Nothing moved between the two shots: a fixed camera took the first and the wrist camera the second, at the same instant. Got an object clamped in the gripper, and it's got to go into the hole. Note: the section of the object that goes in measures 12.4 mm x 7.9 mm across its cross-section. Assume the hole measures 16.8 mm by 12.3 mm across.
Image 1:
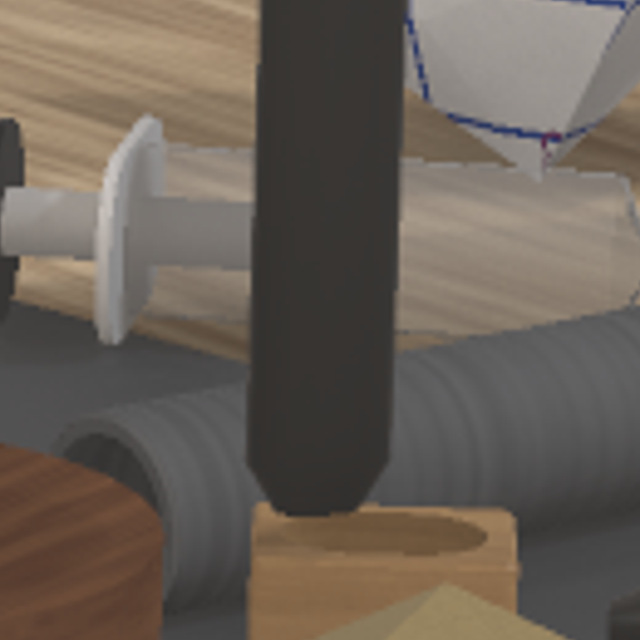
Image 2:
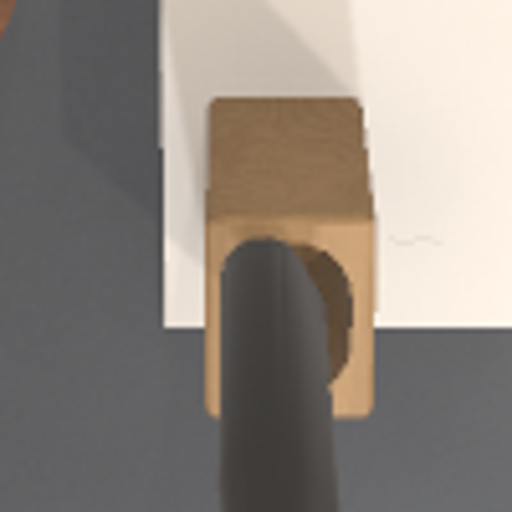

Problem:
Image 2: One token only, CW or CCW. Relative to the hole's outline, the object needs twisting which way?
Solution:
CW

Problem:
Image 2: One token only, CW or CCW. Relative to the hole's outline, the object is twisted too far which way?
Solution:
CCW

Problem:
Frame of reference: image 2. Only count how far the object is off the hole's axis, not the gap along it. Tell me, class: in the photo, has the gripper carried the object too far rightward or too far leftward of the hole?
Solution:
It has carried it too far leftward.

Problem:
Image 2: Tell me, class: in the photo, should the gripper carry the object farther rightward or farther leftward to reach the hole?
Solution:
It should carry it farther rightward.

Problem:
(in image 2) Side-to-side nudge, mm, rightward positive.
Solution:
1.5 mm

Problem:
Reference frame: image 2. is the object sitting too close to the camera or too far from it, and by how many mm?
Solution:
too close to the camera, 5.6 mm
